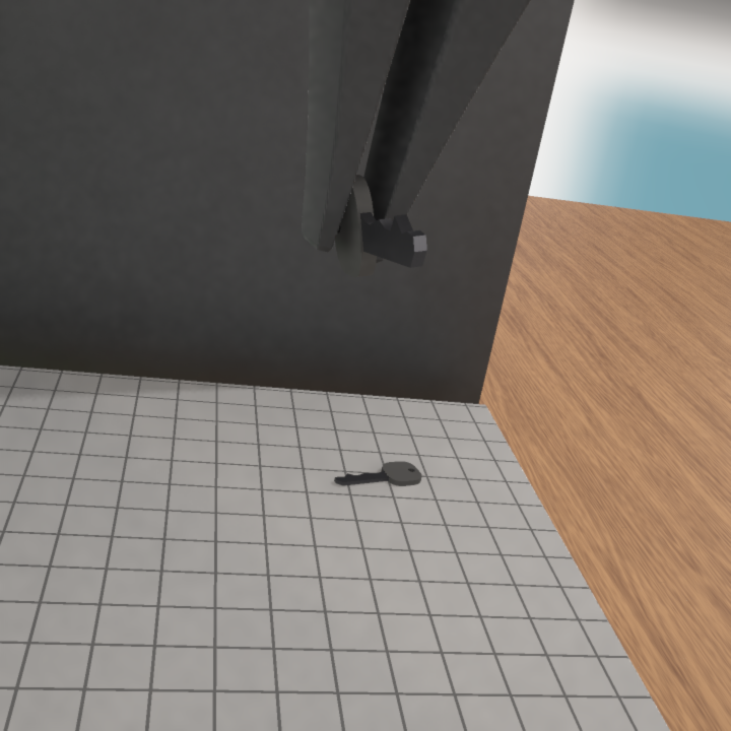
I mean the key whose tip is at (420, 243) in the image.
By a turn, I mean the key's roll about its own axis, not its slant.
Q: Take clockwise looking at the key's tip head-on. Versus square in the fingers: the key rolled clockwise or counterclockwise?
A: counterclockwise
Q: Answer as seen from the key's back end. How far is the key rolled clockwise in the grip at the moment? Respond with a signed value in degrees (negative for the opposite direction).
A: 20
